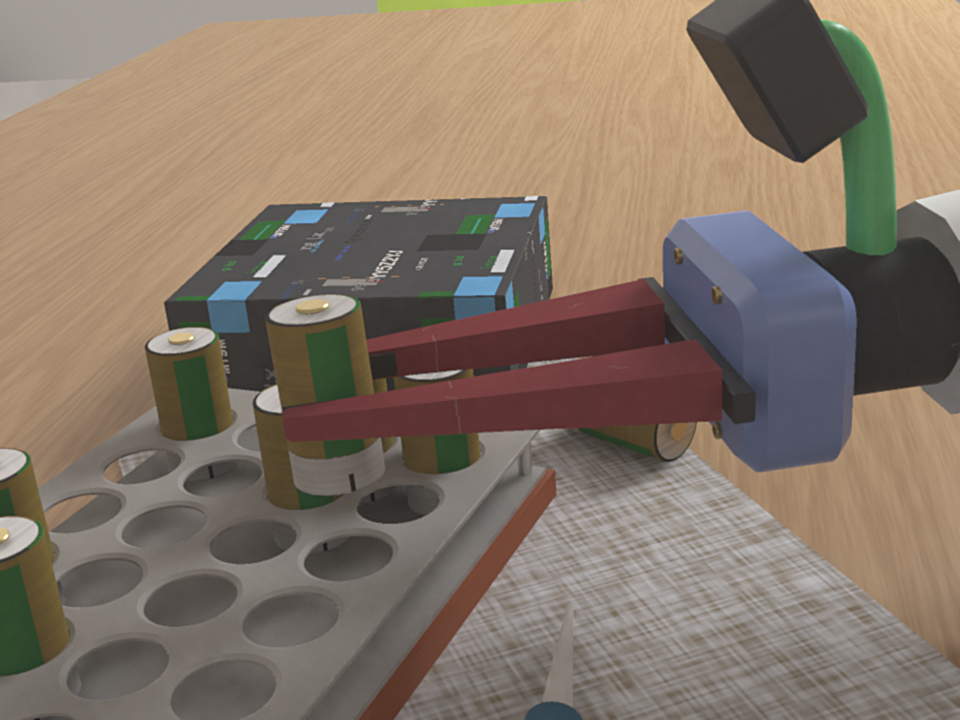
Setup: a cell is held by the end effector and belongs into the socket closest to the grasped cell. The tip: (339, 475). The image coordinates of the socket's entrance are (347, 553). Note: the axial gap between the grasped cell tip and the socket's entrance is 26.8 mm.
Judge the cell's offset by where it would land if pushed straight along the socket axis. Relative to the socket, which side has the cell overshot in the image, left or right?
Right
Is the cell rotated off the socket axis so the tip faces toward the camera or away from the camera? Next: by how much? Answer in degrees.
toward, 3°
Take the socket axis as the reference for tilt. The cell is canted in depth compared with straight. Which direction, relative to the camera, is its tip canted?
Toward the camera
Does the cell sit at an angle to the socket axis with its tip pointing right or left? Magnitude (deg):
right, 1°
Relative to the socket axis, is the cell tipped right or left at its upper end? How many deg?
left, 1°
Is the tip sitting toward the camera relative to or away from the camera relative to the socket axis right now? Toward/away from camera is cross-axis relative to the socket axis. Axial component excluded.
toward
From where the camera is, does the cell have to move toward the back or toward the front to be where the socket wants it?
back
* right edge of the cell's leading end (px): (385, 467)
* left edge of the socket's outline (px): (303, 560)
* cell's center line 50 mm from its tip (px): (312, 309)
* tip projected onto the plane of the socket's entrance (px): (351, 556)
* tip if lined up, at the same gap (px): (336, 473)
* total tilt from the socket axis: 3°
